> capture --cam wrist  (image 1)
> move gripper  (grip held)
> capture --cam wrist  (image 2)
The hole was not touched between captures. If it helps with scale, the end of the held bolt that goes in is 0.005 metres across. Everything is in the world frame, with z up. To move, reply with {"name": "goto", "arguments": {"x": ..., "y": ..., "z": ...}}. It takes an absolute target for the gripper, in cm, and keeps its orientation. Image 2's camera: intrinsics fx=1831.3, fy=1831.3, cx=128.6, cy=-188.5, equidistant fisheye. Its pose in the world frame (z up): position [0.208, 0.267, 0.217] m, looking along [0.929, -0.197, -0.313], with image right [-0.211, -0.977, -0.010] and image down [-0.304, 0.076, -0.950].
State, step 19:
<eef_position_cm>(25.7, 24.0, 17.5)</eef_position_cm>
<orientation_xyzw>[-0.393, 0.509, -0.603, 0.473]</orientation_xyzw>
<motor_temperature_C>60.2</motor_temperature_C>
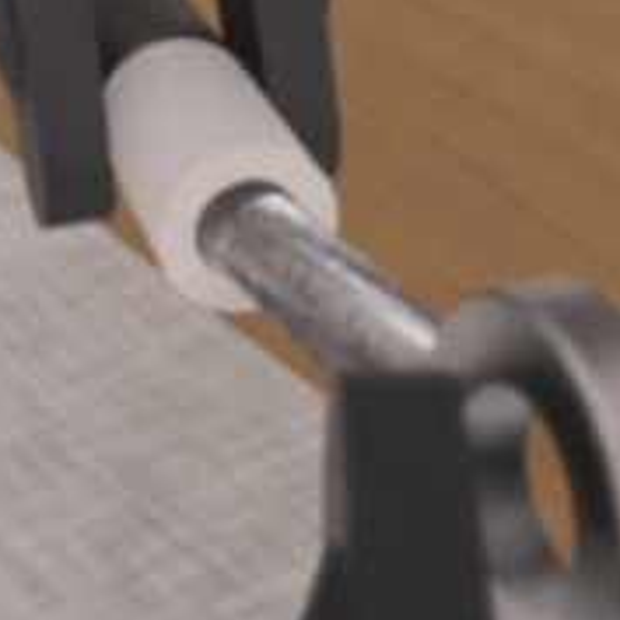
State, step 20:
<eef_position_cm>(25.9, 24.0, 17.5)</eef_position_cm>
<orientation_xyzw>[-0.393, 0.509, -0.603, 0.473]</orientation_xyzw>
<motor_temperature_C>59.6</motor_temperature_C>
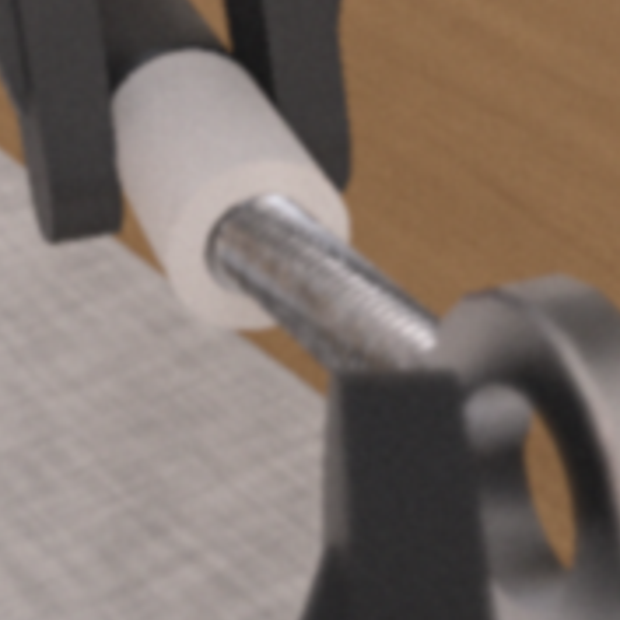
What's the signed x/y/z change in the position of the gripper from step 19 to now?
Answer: (0.2, 0.0, 0.0)
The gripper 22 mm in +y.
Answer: {"name": "goto", "arguments": {"x": 25.9, "y": 26.2, "z": 17.5}}
